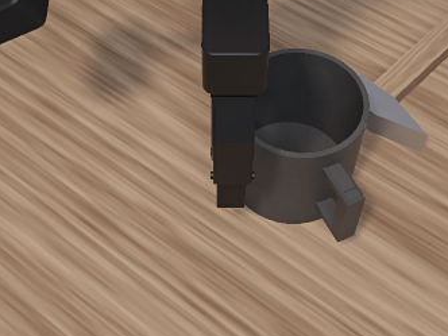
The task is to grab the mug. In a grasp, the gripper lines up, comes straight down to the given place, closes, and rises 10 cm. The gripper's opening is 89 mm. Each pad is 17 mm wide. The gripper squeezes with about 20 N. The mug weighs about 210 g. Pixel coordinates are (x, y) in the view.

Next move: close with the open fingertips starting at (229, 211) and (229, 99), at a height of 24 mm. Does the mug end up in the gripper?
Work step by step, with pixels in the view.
Way in: clear.
The fingers overlap it by 56 mm from their tips.
They meet a corner or a slope.
That's too steep for friction to hold.
Answer: No.
